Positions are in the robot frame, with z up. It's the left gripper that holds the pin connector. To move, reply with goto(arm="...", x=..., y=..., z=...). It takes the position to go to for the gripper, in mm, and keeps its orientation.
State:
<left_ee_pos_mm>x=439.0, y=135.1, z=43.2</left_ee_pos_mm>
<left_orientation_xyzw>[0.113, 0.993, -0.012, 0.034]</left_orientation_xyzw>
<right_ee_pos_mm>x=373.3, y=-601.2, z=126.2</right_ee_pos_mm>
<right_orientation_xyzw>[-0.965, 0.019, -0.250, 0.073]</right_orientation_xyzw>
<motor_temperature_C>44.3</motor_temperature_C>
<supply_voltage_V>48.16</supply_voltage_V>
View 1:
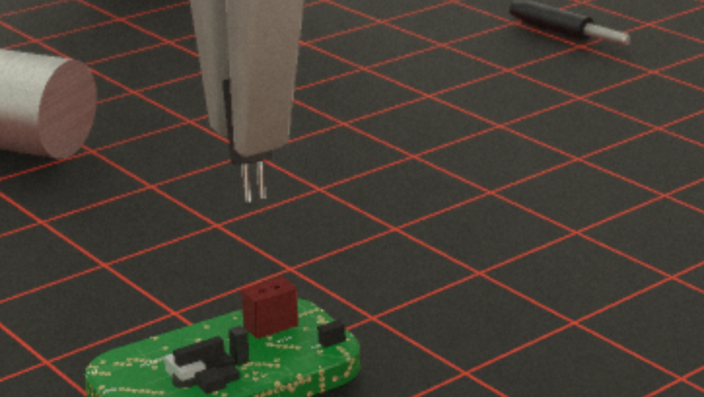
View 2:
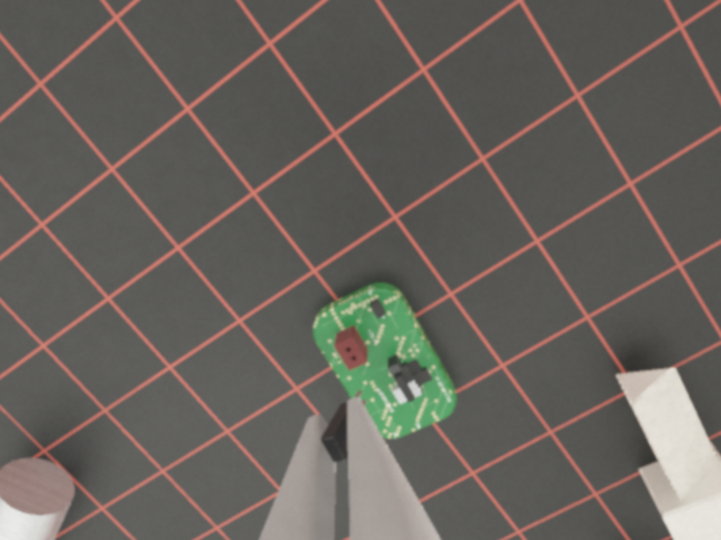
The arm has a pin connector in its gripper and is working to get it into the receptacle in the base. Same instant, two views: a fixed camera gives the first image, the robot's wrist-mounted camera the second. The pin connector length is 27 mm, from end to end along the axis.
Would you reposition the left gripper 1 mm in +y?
goto(arm="left", x=439.0, y=136.1, z=43.2)

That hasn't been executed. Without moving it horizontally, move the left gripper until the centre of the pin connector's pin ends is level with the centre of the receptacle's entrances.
goto(arm="left", x=439.0, y=135.1, z=18.9)
